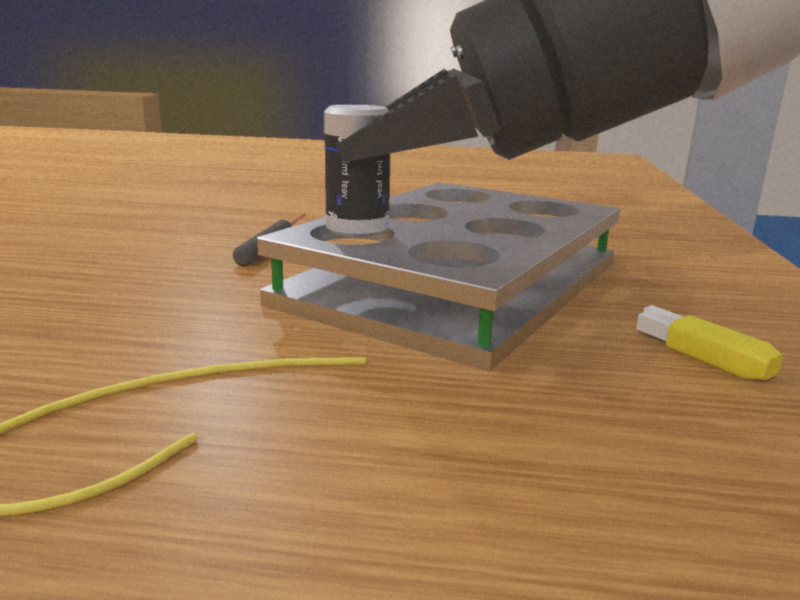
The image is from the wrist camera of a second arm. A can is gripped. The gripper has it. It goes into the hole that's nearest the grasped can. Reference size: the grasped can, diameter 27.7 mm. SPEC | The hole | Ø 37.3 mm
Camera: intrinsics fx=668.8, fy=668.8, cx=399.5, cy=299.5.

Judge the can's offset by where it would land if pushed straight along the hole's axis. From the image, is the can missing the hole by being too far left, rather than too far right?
No

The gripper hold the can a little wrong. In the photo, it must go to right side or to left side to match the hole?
Left side
